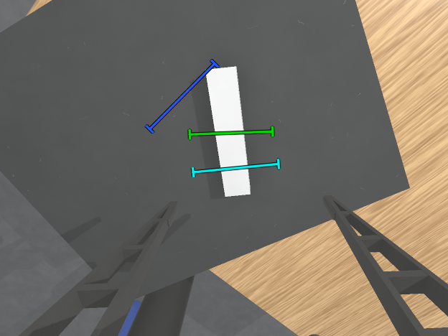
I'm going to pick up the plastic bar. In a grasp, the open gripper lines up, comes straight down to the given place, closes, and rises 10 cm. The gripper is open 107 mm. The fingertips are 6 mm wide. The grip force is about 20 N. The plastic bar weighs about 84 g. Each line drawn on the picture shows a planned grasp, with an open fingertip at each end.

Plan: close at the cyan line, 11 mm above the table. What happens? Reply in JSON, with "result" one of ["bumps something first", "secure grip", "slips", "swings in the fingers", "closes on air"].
{"result": "secure grip"}
